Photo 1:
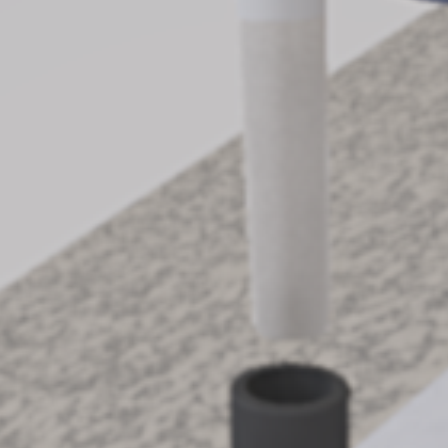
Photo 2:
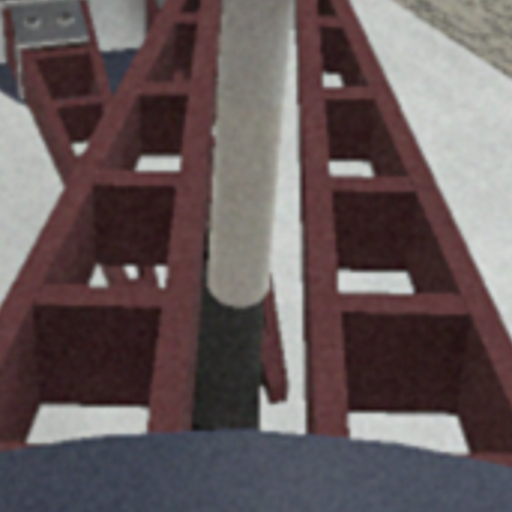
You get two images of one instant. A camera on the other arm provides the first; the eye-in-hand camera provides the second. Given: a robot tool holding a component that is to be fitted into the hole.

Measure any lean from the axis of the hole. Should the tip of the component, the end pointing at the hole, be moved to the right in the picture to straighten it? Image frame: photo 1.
No
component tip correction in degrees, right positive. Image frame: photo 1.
-2
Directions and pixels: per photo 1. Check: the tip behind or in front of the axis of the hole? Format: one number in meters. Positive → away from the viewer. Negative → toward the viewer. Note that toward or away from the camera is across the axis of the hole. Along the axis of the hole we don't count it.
+0.0124
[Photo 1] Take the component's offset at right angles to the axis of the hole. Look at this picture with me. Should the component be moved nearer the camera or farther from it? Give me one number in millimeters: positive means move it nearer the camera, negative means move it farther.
+12.4 mm
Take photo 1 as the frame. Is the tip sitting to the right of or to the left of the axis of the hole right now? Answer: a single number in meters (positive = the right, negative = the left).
+0.0004
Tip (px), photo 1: x=292, y=328
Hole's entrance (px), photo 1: x=289, y=385
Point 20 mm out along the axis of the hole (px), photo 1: x=289, y=221
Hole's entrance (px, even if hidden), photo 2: x=222, y=250
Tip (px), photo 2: x=238, y=287
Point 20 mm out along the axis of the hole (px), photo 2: x=223, y=153
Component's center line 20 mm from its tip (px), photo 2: x=245, y=187
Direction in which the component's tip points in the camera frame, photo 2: [-0.06, 0.89, 0.45]
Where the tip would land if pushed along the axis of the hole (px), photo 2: x=238, y=298
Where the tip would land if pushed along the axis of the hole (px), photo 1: x=292, y=345
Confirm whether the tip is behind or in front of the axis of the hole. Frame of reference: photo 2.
In front
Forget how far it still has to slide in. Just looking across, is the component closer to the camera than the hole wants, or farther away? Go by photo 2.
closer
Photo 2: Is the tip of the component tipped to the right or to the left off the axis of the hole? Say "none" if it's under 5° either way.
none
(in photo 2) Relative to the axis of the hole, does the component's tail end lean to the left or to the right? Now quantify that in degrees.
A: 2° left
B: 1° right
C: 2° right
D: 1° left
C
